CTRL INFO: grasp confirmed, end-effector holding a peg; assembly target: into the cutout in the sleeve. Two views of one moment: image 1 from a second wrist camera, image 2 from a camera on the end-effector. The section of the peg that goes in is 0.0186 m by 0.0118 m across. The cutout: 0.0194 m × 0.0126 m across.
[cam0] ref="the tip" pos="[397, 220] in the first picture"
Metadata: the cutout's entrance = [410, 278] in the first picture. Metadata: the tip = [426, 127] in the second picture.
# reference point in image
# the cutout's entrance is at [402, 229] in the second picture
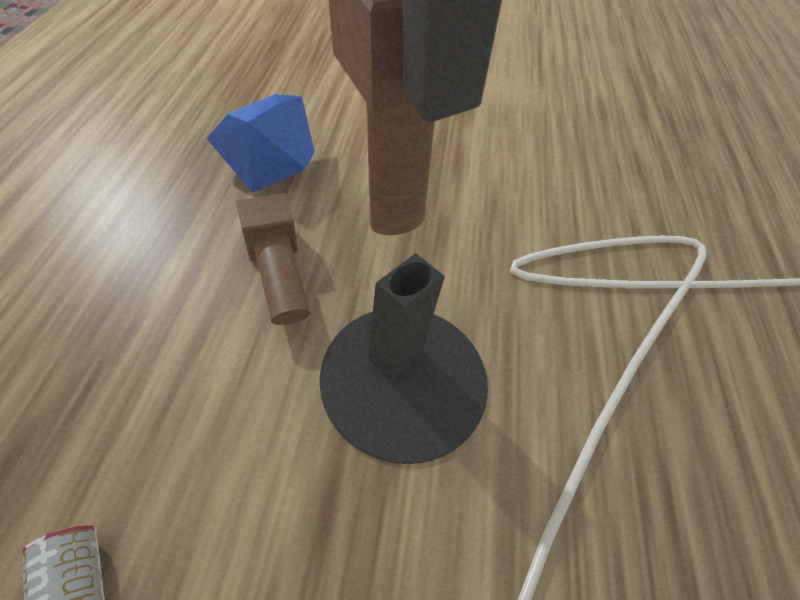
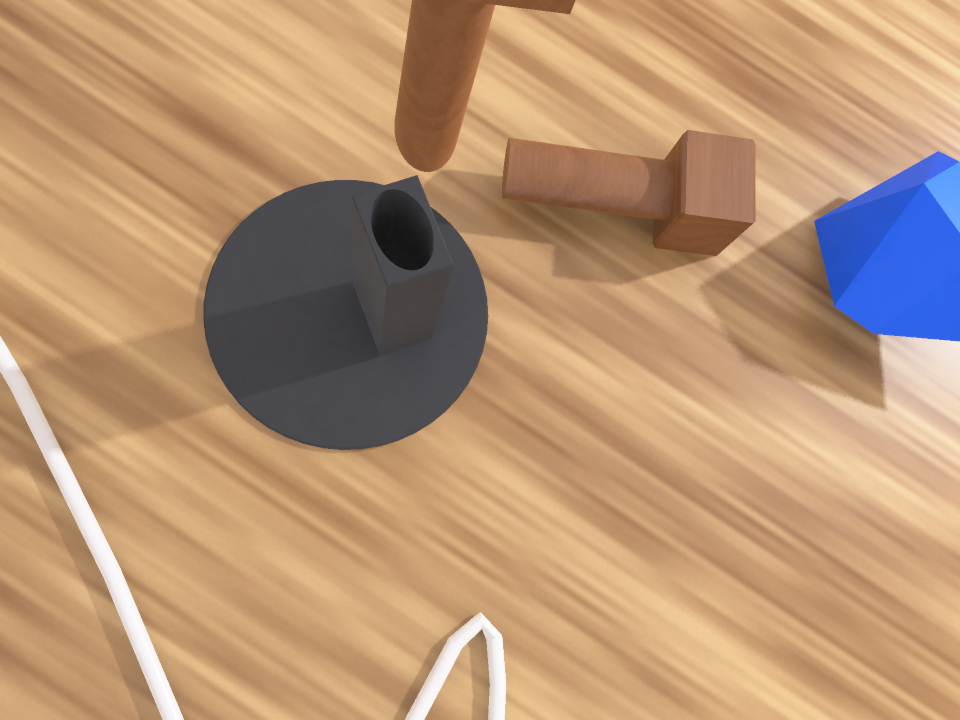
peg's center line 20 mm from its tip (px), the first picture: [399, 170]
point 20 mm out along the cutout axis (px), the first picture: [417, 243]
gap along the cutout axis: 31 mm
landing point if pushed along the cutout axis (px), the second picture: [416, 197]
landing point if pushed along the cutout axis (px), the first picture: [389, 278]
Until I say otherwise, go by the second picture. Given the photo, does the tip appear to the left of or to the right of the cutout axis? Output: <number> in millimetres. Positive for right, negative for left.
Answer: 2
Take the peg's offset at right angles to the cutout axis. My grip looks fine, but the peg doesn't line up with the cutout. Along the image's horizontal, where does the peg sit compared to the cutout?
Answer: To the right of it.
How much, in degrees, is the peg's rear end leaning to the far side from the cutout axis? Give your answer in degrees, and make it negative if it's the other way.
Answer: 4
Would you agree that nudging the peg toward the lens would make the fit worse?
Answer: No
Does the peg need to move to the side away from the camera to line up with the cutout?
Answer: No
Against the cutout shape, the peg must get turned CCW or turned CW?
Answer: CCW
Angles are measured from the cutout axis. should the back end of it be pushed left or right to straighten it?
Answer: left
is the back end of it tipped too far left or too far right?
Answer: right
